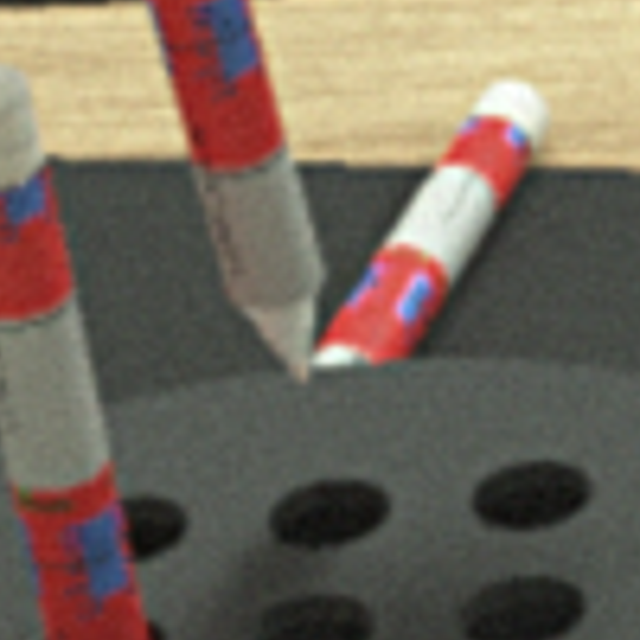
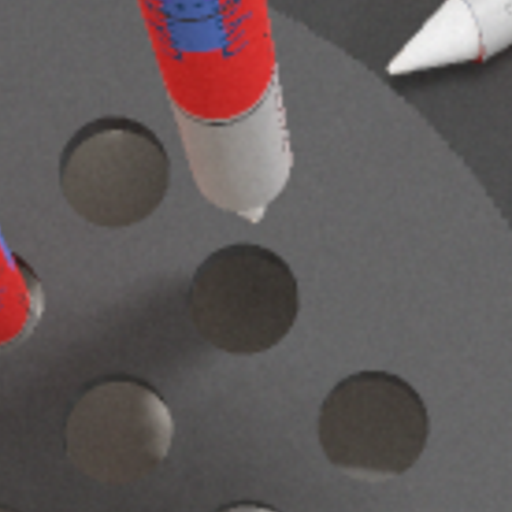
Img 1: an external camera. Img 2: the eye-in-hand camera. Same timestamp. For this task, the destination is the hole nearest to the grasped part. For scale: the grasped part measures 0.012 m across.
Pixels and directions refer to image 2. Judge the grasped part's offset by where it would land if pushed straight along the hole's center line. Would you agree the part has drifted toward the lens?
No

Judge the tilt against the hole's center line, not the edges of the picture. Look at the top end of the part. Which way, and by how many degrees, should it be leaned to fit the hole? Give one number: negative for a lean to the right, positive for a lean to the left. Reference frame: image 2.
-5°

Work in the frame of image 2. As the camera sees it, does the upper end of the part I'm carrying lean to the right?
No

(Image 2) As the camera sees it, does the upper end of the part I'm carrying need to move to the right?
Yes

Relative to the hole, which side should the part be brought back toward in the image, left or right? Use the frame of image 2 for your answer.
Left

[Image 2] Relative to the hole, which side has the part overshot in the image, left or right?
Right
